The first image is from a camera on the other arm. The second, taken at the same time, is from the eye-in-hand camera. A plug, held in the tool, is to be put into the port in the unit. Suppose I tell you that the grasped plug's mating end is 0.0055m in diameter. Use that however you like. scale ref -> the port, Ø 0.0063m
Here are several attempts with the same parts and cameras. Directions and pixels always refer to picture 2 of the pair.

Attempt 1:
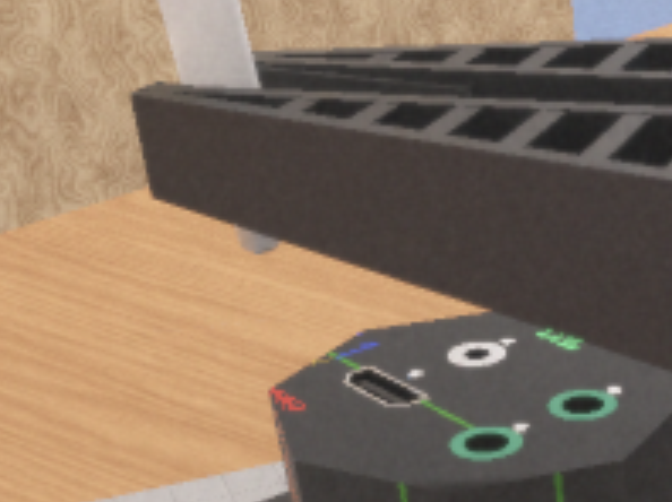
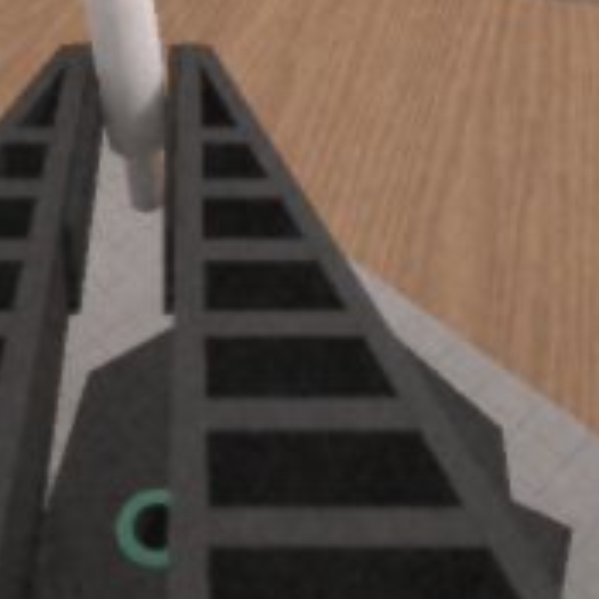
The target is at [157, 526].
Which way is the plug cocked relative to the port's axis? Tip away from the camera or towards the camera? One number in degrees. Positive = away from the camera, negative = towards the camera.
0
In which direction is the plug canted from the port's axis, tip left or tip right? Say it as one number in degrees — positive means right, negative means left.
+6
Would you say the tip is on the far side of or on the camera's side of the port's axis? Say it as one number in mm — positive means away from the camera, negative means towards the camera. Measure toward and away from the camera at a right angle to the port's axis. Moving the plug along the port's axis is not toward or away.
+27.3
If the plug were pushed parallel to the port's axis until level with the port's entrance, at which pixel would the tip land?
[152, 350]

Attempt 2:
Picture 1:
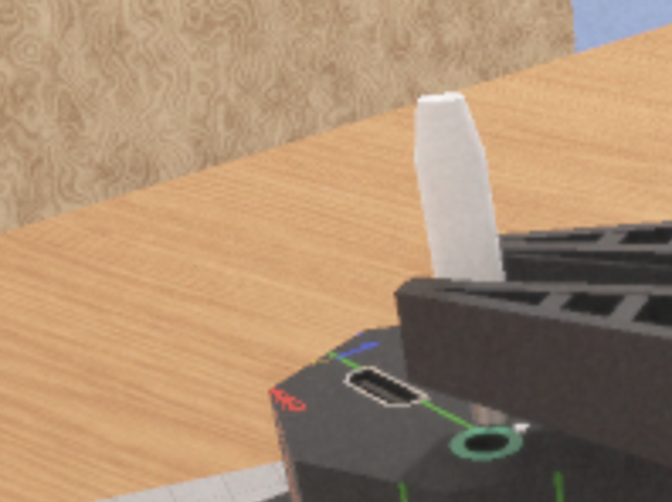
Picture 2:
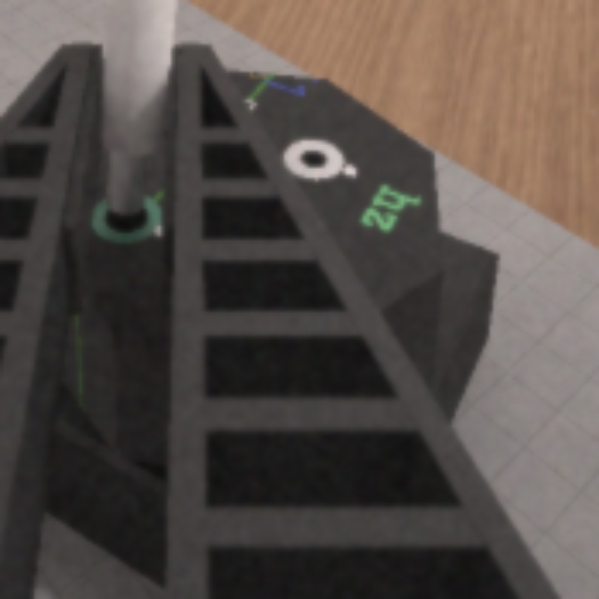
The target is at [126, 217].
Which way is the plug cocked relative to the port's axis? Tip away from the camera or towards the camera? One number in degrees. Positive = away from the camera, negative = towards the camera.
-5
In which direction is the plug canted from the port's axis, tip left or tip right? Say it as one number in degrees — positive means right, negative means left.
-6
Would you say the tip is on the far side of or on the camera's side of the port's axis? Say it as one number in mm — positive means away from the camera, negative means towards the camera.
-1.4
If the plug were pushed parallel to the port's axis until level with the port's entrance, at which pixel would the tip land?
[125, 224]

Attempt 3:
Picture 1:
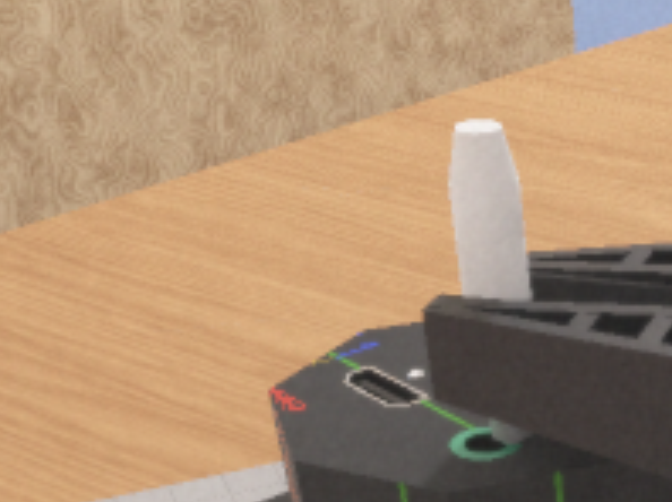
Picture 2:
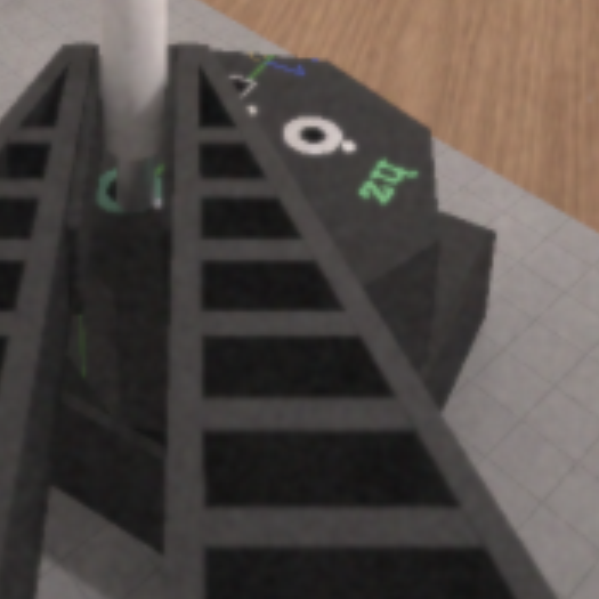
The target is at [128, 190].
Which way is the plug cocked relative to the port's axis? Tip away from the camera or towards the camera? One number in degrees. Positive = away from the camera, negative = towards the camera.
0
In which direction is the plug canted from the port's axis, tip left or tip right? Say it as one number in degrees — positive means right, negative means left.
0
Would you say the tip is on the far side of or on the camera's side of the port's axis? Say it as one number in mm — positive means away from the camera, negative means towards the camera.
-3.4
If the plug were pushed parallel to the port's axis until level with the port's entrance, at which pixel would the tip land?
[136, 205]

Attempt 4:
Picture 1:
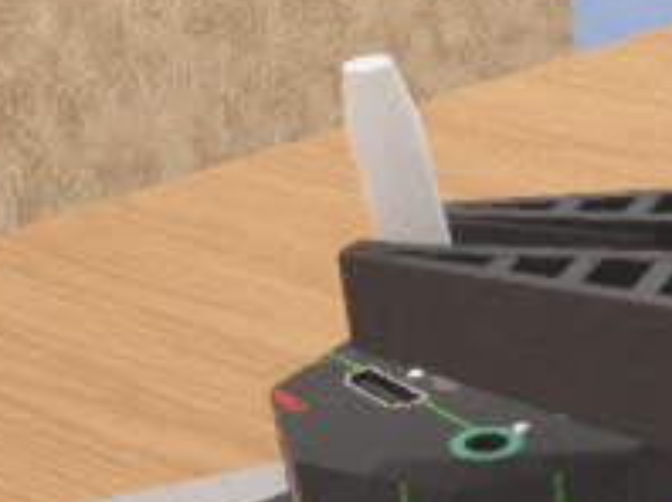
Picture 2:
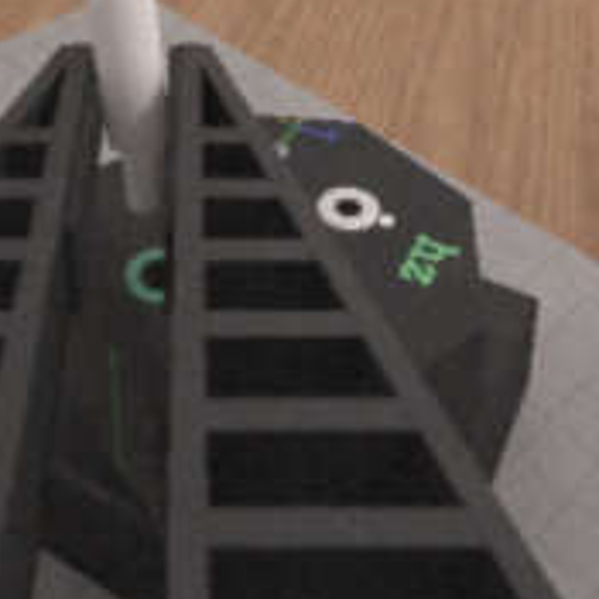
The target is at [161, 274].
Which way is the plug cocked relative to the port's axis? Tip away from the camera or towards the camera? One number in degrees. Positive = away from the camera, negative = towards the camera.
-5
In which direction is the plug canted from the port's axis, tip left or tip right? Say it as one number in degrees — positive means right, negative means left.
+5
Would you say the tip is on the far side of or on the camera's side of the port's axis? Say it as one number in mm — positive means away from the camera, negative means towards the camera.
+3.3
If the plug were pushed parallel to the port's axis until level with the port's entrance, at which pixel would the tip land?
[151, 257]

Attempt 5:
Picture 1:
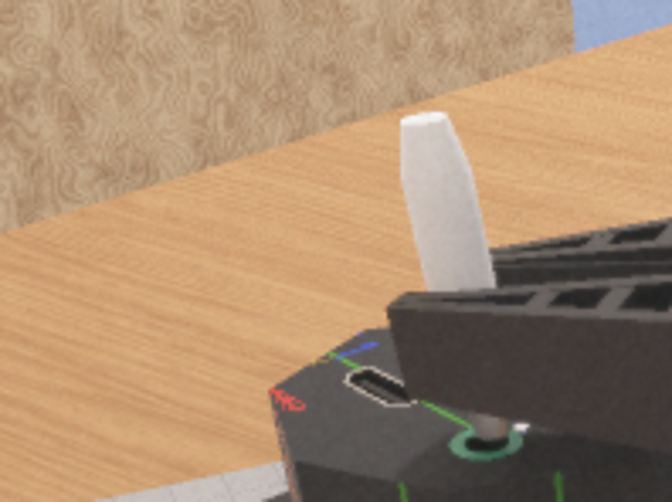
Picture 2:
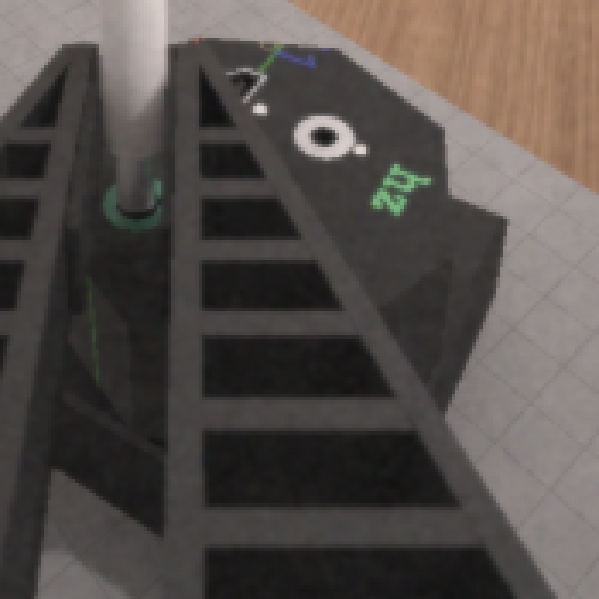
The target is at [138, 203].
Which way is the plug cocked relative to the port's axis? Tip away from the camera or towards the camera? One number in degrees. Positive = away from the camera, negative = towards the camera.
-6
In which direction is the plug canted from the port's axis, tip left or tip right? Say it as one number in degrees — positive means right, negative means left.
-2
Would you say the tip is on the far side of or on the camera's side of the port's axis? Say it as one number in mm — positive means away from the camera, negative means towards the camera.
-1.4
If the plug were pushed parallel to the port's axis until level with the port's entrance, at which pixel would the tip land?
[137, 210]

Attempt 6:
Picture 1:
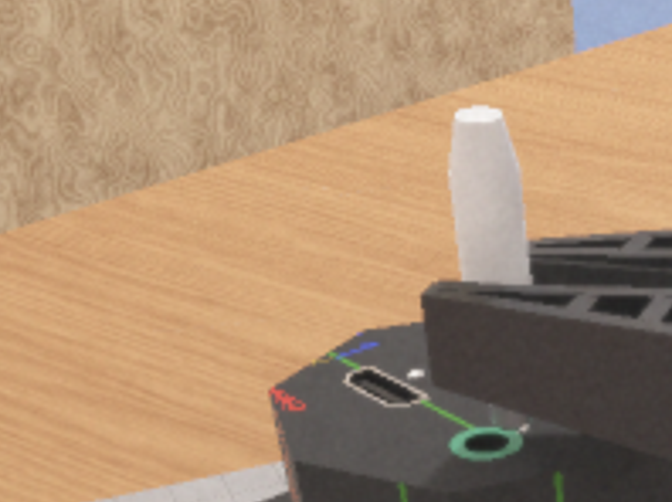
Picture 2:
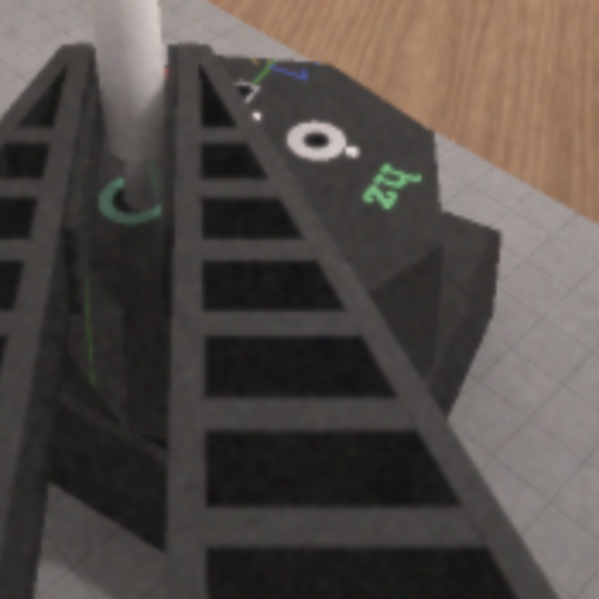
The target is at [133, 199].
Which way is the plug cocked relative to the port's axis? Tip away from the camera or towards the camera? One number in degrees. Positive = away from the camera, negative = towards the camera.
+1
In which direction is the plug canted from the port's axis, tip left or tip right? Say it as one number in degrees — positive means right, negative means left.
+3
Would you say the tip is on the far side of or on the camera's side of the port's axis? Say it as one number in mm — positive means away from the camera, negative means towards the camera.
-3.4
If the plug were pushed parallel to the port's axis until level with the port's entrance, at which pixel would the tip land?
[145, 214]
